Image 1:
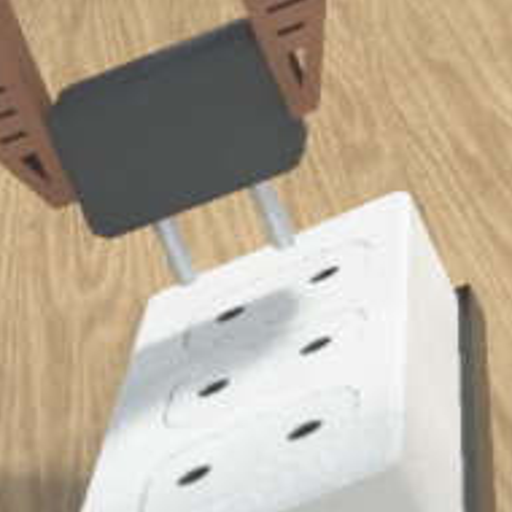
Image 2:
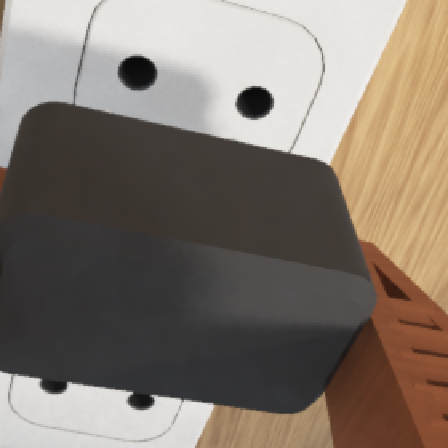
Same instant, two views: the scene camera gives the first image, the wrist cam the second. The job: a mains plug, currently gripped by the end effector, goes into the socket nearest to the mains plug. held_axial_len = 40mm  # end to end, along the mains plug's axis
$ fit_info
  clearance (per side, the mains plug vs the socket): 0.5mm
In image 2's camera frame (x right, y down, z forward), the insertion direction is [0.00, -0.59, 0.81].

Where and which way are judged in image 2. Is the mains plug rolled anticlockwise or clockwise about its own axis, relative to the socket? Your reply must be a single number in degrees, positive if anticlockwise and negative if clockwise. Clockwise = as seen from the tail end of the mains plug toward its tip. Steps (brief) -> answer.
Across its tip, its midline runs from x=90, y=117 to x=241, y=150
Matched to the socket, that would run from x=90, y=117 to x=241, y=150
So it's rolled about 0°
Answer: 0

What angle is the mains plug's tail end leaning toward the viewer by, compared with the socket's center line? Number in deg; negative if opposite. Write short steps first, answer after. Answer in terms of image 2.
Tip at x=167, y=134
30 mm back along its center line: x=171, y=273
If it were straight, that would be at x=160, y=270
The difference has a component of 2.9 px away from the viewer
At about 6.46 px/mm, that's 2.9 / 6.46 = 0.4 mm
Its tail end leans asin(0.4 / 30) = 1° that way, so its tip points toward the viewer
Answer: -1

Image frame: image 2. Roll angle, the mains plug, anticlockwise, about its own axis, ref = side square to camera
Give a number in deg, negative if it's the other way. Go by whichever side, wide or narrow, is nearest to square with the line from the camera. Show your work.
Across its tip, its midline runs from x=90, y=117 to x=241, y=150
Square to the camera, that would run from x=89, y=136 to x=245, y=132
So it's rolled about 16° clockwise
Answer: -16

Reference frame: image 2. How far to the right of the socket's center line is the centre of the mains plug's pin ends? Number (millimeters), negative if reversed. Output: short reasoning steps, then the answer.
Tip at x=167, y=134, socket at x=196, y=88
Gap along the axis ≈ 9.1 mm
Pushed straight in, it lands at x=169, y=104
Its miss has a component of 27.4 px to the left
Scale that way ≈ 6.37 px/mm
Offset = 27.4 / 6.37 = 4.3 mm
Answer: -4.3

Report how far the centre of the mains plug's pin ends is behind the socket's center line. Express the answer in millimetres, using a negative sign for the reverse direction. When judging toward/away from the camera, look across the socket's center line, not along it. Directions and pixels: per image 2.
2.9

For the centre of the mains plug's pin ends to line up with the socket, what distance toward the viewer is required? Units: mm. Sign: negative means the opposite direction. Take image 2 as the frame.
2.9

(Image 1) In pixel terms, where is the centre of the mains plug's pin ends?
x=237, y=264

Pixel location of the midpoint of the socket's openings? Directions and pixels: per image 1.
x=277, y=294

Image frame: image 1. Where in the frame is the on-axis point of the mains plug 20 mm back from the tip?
x=194, y=165

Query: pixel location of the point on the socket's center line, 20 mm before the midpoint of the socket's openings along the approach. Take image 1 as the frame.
x=230, y=198

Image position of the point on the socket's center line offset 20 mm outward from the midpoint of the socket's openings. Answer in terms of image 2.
x=197, y=159

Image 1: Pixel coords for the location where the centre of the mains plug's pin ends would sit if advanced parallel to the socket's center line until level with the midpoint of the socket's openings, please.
x=258, y=308
